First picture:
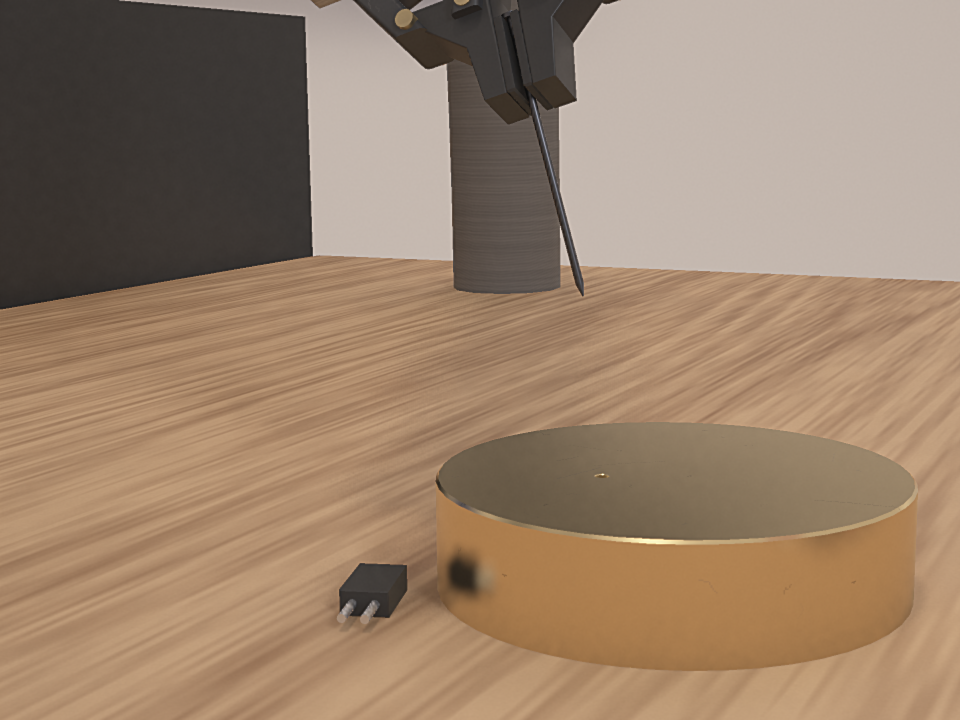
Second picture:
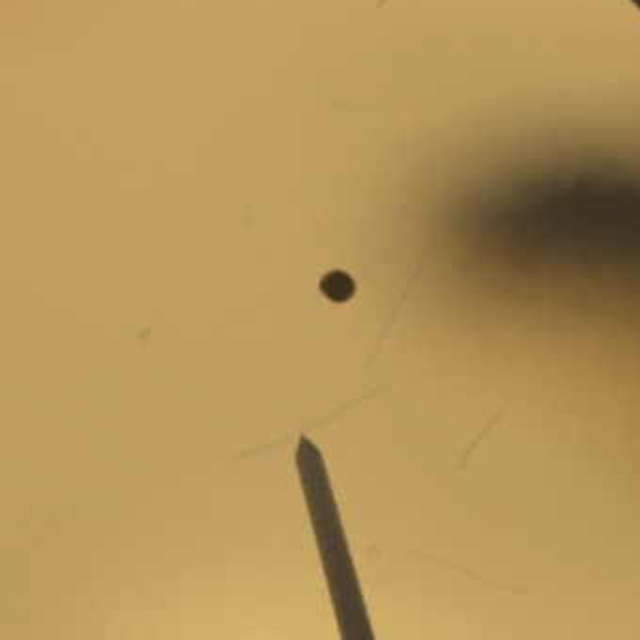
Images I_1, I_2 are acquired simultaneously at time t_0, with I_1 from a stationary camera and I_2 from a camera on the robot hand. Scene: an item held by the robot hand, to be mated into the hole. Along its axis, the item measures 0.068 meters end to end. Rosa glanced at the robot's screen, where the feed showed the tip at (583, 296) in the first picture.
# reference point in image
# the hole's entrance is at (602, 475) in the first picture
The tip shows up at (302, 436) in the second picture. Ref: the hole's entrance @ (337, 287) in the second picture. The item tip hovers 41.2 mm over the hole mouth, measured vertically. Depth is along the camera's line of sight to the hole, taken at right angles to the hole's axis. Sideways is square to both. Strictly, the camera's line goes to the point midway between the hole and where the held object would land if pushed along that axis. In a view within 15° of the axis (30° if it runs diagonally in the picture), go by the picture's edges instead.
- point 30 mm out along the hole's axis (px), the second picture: (272, 385)
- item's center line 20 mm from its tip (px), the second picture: (349, 606)
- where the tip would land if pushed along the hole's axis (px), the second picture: (386, 288)
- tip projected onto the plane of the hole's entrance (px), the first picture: (583, 474)
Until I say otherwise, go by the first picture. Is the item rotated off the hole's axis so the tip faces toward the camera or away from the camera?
toward
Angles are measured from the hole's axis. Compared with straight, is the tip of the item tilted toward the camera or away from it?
The tip is tilted 15° toward the camera.
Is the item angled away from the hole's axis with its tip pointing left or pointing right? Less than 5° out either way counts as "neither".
right
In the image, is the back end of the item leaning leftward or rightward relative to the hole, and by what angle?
Leftward, 15°
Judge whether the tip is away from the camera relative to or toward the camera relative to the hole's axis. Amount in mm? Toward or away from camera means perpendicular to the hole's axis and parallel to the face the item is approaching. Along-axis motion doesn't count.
away, 1 mm
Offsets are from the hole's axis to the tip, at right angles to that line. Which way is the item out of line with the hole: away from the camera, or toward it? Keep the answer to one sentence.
It is out of line away from the camera.
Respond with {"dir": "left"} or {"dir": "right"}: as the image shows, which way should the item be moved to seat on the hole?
{"dir": "right"}
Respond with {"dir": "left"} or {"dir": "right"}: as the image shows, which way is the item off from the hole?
{"dir": "left"}
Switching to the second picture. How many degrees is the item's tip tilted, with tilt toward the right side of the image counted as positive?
-21°
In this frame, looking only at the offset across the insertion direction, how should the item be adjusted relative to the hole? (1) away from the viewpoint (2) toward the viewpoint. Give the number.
1
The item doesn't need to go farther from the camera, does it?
Yes, it does.
